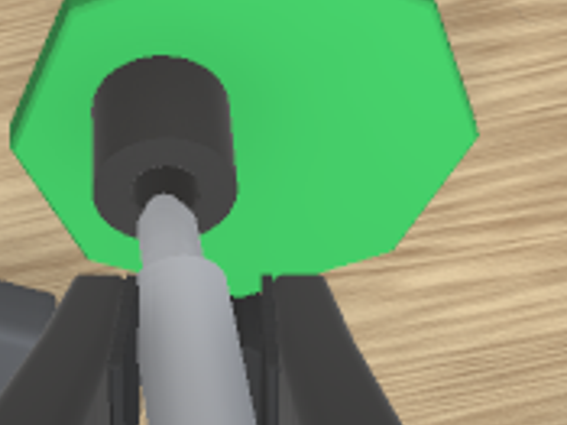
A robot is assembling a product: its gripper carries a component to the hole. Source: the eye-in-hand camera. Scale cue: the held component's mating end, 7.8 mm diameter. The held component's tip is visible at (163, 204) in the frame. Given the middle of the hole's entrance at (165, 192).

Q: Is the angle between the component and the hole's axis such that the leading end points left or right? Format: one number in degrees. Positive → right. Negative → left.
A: -5.0
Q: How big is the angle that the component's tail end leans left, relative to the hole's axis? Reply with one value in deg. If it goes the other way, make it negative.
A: -5.0
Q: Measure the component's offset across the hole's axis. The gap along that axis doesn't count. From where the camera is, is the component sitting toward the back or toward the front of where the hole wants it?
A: back
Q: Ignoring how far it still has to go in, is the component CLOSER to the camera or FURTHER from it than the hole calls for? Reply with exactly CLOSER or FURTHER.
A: FURTHER
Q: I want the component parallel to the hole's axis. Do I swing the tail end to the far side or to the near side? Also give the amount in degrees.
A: far side, 0.2°
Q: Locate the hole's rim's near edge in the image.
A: (163, 167)
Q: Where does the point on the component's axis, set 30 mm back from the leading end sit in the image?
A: (194, 382)
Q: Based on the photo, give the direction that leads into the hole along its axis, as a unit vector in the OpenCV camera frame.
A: [-0.07, -0.76, 0.65]
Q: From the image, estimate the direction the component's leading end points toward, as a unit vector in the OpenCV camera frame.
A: [-0.15, -0.75, 0.64]
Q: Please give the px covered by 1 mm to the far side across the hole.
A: 5.5
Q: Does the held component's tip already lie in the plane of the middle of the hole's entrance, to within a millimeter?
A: yes
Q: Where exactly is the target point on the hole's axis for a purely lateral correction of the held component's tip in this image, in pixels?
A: (165, 194)
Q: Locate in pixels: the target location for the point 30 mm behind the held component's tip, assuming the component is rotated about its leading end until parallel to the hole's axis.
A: (172, 384)
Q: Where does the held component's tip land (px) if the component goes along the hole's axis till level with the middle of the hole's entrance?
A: (162, 202)
